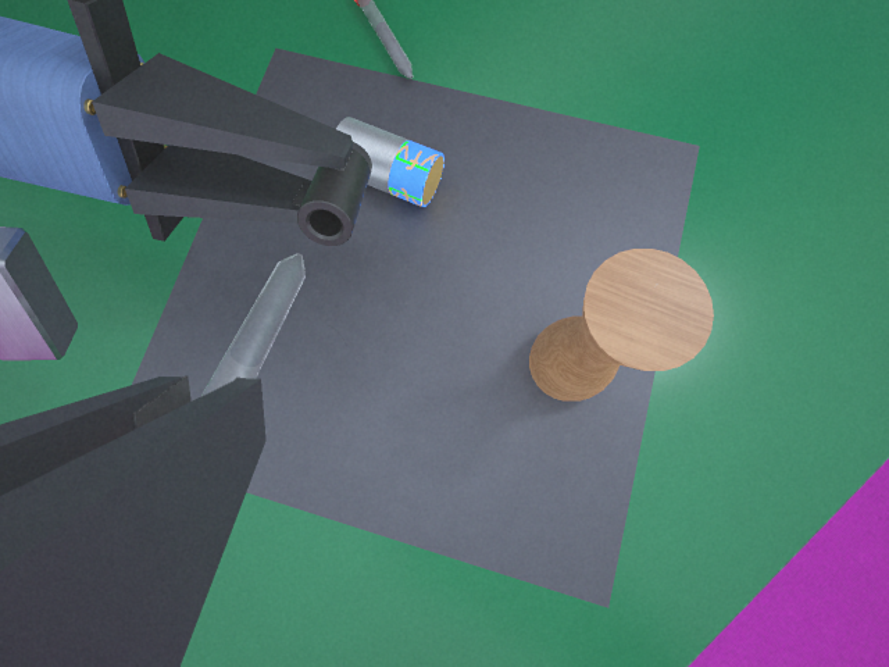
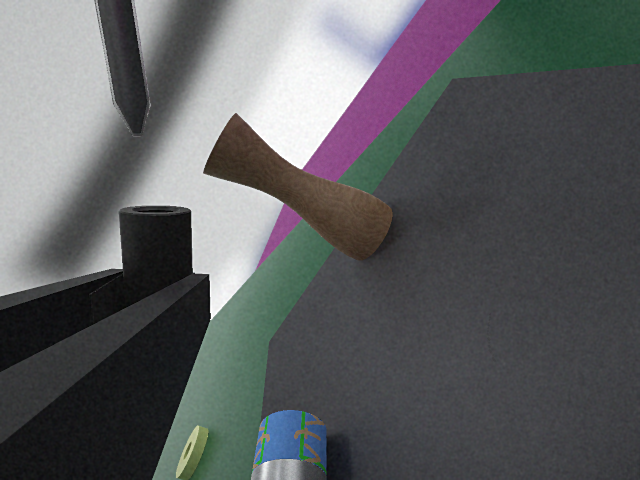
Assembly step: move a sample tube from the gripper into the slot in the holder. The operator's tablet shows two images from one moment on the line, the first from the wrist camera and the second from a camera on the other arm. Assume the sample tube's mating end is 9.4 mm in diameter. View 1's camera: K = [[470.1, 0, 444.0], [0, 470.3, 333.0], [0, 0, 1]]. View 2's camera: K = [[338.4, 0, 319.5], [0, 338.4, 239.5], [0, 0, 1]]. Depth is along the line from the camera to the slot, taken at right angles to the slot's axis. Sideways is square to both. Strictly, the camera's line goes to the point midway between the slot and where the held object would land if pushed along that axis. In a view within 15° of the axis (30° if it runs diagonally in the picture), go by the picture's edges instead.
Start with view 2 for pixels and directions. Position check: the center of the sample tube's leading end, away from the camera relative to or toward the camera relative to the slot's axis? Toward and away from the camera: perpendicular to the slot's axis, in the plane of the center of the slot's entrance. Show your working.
View 2: tip at [137, 136], slot at [156, 209]
View 1: tip at [299, 256], slot at [324, 225]
Let g be the gap along the axis, d the offset away from view 2's camera, and s the offset to the right in view 2
s ≈ -4.0 mm
In view 2 it looks 21.0 mm out along the axis: 0.99 g + 0.14 d = 21.0
In view 1 it looks -4.1 mm across the axis (right is positive): 0.74 d + 0.68 s = -4.1
Solving: g = 21.5 mm, d = -1.9 mm
Answer: toward

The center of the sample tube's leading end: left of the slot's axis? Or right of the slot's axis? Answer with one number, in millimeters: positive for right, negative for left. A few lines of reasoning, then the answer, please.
Tip at [137, 136], slot at [156, 209]
Gap along the axis ≈ 21.5 mm
Pushed straight in, it lands at [141, 210]
Its miss has a component of 14.8 px left
Scale that way ≈ 3.66 px/mm
Offset = 14.8 / 3.66 = 4.0 mm
Answer: -4.0

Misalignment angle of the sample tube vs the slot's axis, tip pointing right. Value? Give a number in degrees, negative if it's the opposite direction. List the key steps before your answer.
Tip at [137, 136]
30 mm back along its center line: [117, 17]
If it were straight, that would be at [130, 19]
The difference has a component of 13.6 px left
At about 4.42 px/mm, that's 13.6 / 4.42 = 3.1 mm
Its rear end leans asin(3.1 / 30) = 6° that way, so its tip points right
Answer: 6

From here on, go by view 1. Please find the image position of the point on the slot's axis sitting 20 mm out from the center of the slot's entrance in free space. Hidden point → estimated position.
[311, 261]

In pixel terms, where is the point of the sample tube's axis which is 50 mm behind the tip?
[238, 369]

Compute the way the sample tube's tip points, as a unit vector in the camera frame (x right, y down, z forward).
[0.09, -0.69, 0.72]

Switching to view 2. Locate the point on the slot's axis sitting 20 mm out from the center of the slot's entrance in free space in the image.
[153, 142]

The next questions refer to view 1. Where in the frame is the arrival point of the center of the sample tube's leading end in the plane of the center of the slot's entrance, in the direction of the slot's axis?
[315, 217]
